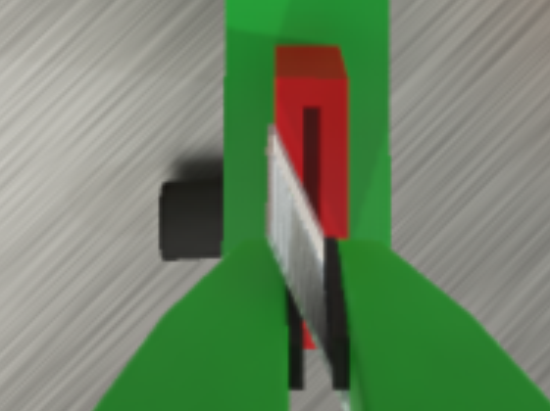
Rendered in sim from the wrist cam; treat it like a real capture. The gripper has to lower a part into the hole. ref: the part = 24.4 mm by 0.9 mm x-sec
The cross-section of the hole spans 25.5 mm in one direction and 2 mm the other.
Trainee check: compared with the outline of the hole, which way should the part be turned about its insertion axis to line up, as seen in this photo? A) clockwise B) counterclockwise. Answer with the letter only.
A
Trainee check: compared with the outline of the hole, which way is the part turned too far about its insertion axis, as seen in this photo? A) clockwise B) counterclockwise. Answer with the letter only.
B
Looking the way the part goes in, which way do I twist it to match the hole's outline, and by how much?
Clockwise, 25.4°
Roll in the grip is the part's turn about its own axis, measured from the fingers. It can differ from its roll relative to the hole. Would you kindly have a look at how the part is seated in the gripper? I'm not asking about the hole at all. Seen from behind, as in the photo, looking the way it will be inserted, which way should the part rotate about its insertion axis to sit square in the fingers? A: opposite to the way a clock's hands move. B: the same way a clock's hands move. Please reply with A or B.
B
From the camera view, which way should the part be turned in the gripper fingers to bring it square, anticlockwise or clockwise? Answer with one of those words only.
clockwise
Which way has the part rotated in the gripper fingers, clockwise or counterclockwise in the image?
Counterclockwise
